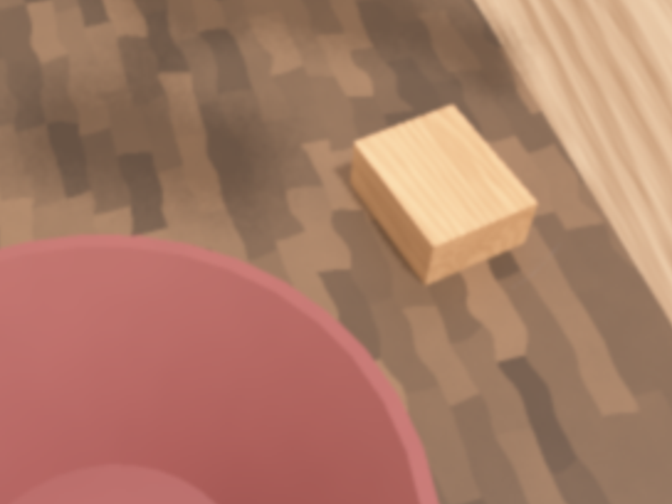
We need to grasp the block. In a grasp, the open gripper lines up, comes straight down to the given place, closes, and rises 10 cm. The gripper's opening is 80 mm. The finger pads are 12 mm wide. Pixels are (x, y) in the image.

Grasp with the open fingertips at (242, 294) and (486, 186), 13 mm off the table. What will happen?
A finger hits the block on the way in.
